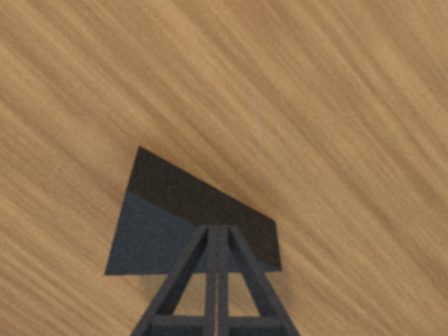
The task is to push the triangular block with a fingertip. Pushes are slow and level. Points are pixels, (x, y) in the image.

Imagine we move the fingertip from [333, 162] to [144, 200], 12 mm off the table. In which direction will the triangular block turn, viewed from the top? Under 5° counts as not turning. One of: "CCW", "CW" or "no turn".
CCW
